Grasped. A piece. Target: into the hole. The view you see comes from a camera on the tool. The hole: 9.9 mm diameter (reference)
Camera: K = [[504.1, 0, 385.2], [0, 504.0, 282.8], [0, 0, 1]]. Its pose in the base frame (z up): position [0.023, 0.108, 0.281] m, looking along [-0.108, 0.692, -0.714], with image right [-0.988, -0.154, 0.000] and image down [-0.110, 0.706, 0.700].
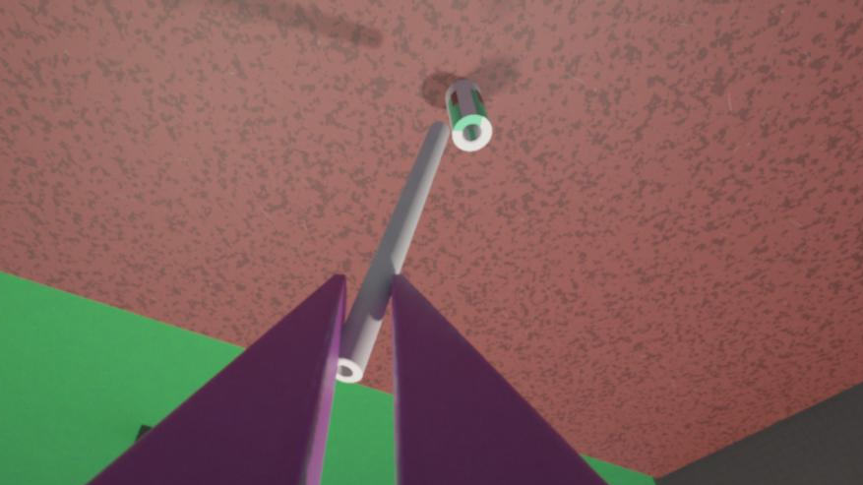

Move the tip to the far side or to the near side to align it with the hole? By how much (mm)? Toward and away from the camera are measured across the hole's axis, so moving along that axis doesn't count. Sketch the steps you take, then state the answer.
Tip at (439, 131), hole at (472, 133)
Gap along the axis ≈ 37.4 mm
Pushed straight in, it lands at (433, 93)
Its miss has a component of 48.5 px to the near side
Scale that way ≈ 1.87 px/mm
Offset = 48.5 / 1.87 = 25.9 mm
Final answer: 25.9 mm to the far side

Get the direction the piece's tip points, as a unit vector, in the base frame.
[-0.25, -0.01, -0.97]

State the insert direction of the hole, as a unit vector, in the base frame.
[0.00, 0.00, -1.00]

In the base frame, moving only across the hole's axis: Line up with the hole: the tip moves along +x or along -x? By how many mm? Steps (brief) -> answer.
Move right ≈ 14.5 mm, along [-0.91, -0.42, 0.00]
Move to the far side ≈ 25.9 mm, along [-0.42, 0.91, 0.00]
x: 14.5 × -0.91 + 25.9 × -0.42 = -24.1 mm
Final answer: 24.1 mm -x

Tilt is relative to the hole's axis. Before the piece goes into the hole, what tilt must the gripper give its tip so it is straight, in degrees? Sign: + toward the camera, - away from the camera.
+6°

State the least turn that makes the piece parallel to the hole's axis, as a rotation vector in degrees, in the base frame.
[0, -15, 0]

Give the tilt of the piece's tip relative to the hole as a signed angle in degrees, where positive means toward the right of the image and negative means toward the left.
+13°

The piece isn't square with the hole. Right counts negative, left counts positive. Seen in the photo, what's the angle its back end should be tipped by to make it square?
-13°

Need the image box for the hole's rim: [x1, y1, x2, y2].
[462, 124, 481, 142]

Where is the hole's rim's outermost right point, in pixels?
(481, 130)

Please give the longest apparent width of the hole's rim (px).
20

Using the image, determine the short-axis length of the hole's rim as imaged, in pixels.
17

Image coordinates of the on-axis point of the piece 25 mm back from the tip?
(428, 159)

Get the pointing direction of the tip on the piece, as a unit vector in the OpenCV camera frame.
[0.25, -0.65, 0.71]

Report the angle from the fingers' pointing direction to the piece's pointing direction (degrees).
25

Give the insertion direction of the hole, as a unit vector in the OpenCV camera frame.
[0.00, -0.70, 0.71]
